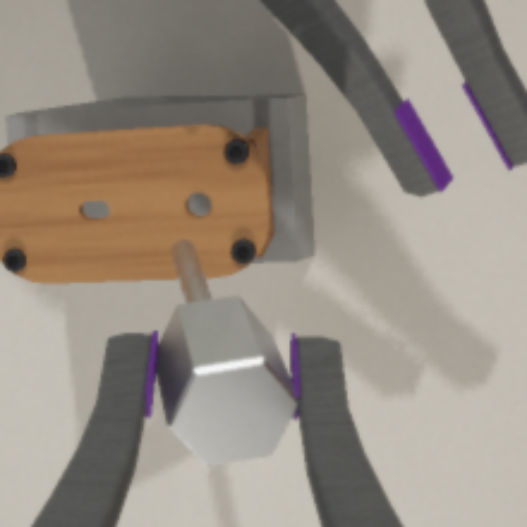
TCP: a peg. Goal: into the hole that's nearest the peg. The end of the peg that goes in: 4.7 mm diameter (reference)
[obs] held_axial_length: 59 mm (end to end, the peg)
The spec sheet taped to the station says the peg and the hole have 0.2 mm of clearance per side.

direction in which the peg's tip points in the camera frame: [-0.17, -0.41, 0.89]
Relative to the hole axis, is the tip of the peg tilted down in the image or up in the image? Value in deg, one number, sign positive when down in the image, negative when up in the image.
-11.1
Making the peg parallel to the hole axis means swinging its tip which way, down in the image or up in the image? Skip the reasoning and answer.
down
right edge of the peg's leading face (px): (195, 249)
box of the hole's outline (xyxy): [185, 192, 210, 218]
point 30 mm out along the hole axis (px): (168, 235)
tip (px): (183, 251)
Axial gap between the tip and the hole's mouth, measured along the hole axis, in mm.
Unclear when looking along the axis: about 0 to 22 mm. A look from the side would help.
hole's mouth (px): (197, 205)
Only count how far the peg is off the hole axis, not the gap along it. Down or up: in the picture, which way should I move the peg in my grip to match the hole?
up
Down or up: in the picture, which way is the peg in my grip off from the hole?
down
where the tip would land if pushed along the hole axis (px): (195, 236)
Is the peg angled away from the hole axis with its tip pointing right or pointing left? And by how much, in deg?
left, 17.5 deg
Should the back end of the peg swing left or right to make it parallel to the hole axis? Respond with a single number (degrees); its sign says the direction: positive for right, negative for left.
-17.5
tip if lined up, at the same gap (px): (185, 217)
